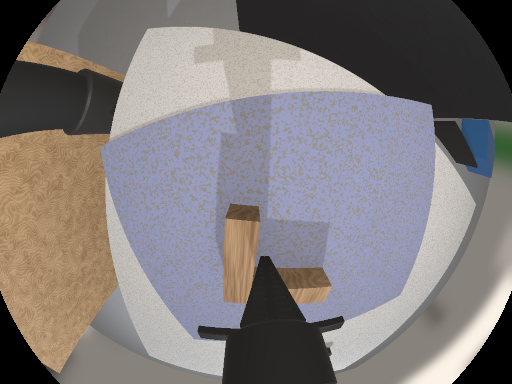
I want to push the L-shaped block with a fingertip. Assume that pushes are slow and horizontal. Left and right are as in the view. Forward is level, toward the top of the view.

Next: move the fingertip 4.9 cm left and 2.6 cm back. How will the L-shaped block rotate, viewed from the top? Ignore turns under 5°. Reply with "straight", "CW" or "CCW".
CCW

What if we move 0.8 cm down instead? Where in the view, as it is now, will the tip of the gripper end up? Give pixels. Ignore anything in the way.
(264, 253)

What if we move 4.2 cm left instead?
(223, 257)

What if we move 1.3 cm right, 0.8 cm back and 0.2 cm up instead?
(277, 264)
